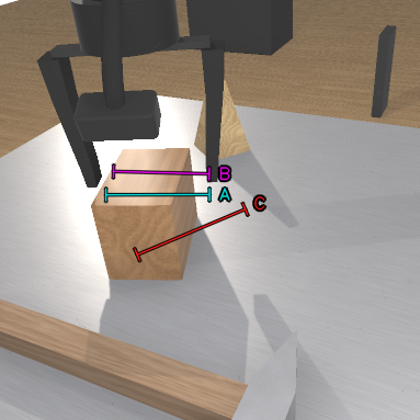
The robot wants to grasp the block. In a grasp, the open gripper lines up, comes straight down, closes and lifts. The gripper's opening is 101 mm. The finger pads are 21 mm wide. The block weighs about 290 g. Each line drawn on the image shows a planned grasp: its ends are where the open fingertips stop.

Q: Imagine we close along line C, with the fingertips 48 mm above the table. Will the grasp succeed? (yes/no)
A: no
